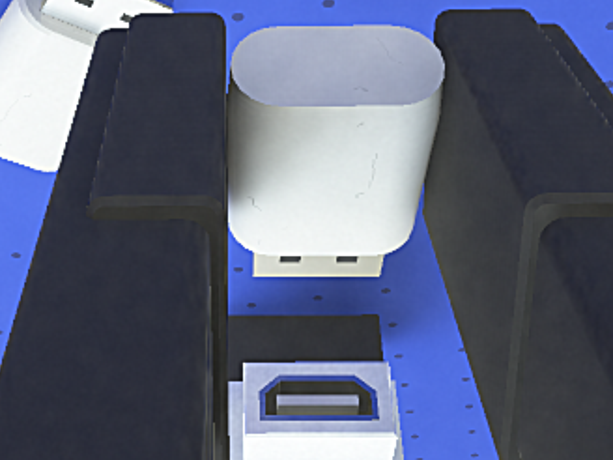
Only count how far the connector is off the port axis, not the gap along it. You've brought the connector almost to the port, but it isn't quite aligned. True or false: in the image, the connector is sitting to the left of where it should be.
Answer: True
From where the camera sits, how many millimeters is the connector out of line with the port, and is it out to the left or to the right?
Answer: 2 mm, to the left
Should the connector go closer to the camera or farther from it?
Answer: Farther
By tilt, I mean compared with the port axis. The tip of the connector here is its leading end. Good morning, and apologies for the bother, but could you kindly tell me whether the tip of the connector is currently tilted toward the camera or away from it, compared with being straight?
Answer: Away
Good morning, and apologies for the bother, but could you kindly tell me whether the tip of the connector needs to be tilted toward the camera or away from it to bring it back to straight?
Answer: Toward
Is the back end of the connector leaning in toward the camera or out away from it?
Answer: toward
